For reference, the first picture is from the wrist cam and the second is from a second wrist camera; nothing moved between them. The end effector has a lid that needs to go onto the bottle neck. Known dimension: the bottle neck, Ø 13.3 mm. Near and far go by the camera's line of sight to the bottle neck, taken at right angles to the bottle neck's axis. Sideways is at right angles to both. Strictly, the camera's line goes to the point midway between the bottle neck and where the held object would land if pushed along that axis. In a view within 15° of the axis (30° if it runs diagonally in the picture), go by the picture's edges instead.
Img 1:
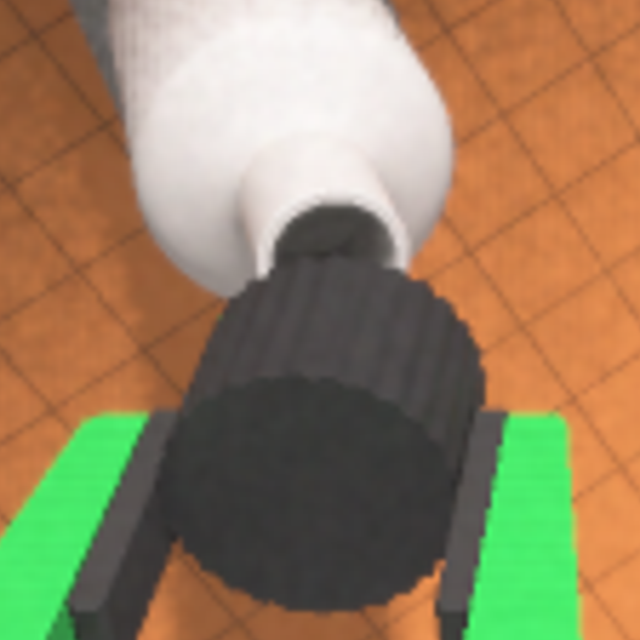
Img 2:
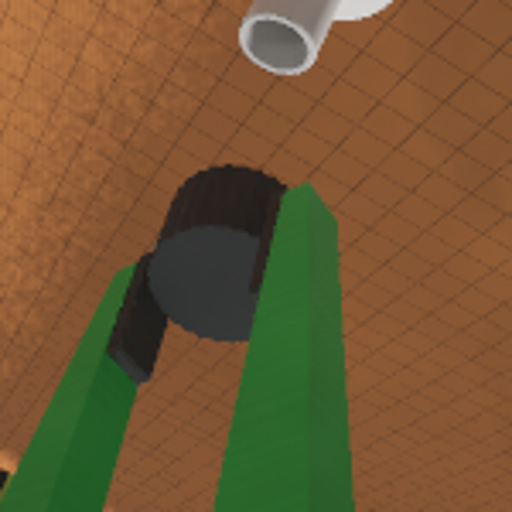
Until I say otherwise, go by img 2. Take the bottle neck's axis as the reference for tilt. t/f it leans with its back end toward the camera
true
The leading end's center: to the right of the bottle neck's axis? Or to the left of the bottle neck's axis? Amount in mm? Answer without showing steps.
6.1 mm right
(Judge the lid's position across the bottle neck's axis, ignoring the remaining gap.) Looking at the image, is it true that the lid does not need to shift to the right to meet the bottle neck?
Yes
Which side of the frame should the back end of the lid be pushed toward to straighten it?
Left
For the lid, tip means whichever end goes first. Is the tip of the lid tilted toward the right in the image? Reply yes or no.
no
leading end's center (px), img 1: (348, 374)
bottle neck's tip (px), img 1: (334, 260)
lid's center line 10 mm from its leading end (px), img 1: (322, 458)
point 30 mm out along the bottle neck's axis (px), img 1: (391, 408)
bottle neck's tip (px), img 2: (276, 45)
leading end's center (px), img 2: (238, 223)
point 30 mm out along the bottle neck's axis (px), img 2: (209, 184)
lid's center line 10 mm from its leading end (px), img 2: (226, 266)
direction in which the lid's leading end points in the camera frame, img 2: [0.00, -0.51, 0.86]
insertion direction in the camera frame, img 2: [0.22, -0.72, 0.66]
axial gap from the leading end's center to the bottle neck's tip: 33.7 mm
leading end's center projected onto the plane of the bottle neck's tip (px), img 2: (309, 63)
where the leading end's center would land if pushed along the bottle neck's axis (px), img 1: (290, 210)
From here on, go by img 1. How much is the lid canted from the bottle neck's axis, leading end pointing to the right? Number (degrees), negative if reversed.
20
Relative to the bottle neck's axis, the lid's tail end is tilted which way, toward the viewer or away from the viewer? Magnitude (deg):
4° away
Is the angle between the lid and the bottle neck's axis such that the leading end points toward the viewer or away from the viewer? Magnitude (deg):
4° toward
